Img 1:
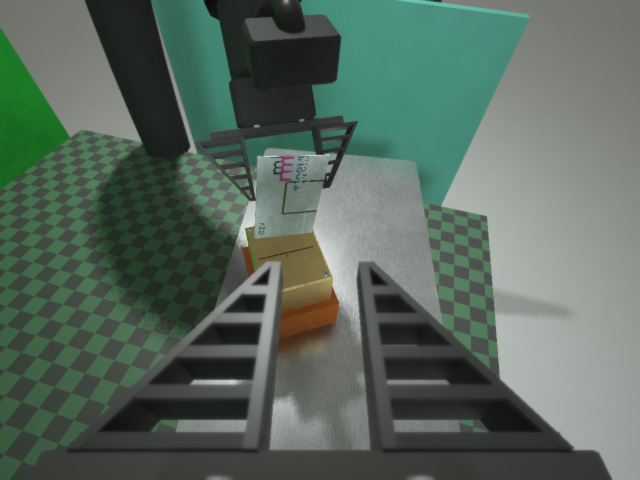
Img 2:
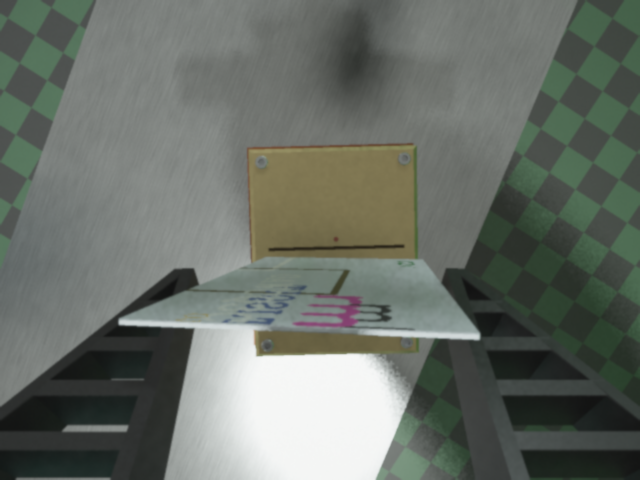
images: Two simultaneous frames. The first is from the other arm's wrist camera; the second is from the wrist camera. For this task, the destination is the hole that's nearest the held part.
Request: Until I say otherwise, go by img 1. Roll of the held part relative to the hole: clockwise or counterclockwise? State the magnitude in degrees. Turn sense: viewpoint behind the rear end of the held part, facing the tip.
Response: clockwise, 1 degree
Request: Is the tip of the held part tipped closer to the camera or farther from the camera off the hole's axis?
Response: closer
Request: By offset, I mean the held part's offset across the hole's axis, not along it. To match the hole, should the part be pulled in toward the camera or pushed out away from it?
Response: Pulled in
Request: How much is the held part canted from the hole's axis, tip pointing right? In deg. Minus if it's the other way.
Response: -8
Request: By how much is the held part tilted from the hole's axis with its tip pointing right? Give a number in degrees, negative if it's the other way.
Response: -8
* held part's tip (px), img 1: [283, 235]
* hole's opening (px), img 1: [286, 252]
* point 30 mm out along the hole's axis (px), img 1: [285, 232]
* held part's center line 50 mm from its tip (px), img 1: [289, 193]
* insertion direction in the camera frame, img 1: [-0.04, 0.63, 0.78]
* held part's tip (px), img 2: [342, 259]
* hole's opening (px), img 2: [336, 247]
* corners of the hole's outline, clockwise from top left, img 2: [270, 247], [402, 244], [402, 248], [270, 251]
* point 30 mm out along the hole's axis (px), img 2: [339, 255]
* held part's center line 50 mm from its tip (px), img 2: [322, 285]
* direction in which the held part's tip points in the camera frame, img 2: [0.14, -0.07, 0.99]
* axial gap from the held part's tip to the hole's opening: 24.4 mm
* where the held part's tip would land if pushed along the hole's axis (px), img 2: [339, 253]
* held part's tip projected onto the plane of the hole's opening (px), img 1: [284, 251]
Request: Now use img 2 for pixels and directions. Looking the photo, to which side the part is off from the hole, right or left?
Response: Right
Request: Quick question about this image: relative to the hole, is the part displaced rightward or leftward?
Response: It's displaced rightward.
